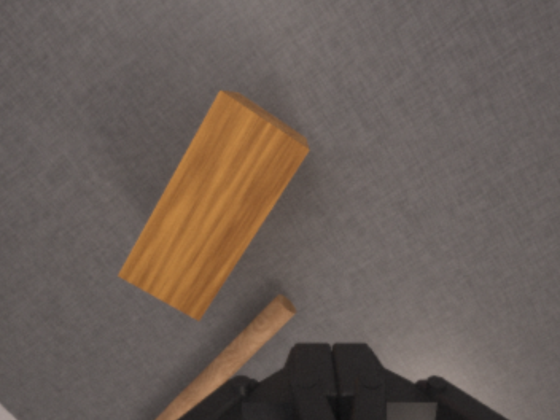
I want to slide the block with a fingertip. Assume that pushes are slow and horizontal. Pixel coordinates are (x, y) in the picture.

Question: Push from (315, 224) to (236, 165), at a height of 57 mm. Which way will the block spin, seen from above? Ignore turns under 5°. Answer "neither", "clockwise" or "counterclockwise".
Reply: counterclockwise
